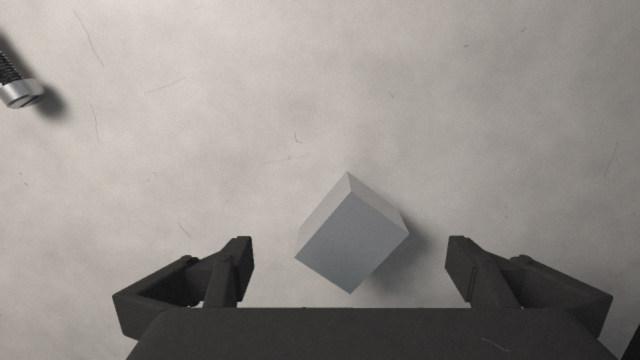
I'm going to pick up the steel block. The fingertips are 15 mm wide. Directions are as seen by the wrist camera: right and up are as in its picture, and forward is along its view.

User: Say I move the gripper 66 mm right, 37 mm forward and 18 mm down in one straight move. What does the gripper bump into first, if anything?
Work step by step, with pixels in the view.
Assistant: Path of the gripper's tip: [349, 252] to [455, 267]
Height above the table: 91 mm to 60 mm
Nothing is in the way.
Answer: Nothing
